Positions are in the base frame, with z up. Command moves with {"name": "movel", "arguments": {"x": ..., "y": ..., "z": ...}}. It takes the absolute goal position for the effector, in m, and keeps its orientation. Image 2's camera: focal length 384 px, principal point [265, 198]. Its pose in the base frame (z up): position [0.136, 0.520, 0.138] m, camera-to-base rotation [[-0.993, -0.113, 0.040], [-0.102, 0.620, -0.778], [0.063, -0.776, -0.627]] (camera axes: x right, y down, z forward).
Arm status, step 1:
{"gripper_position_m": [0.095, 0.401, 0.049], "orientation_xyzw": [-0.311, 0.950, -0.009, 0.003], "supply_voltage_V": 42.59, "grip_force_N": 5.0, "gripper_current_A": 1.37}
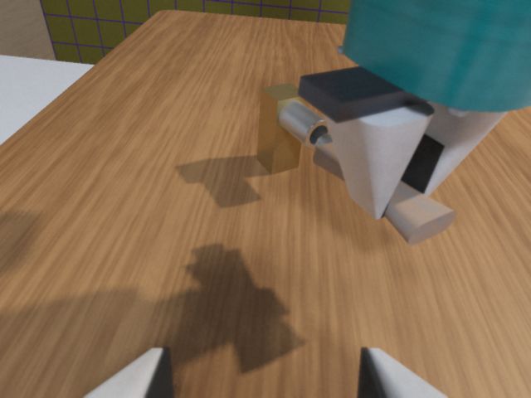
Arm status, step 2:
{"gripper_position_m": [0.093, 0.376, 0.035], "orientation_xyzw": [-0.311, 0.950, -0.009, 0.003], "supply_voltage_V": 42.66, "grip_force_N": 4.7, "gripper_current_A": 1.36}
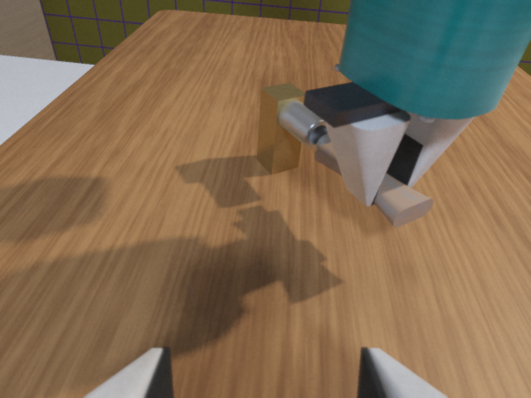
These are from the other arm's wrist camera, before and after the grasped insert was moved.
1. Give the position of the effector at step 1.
[0.095, 0.401, 0.049]
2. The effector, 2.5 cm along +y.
{"name": "movel", "arguments": {"x": 0.093, "y": 0.401, "z": 0.035}}
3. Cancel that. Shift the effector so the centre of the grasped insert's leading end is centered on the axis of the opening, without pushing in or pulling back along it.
{"name": "movel", "arguments": {"x": 0.093, "y": 0.376, "z": 0.037}}
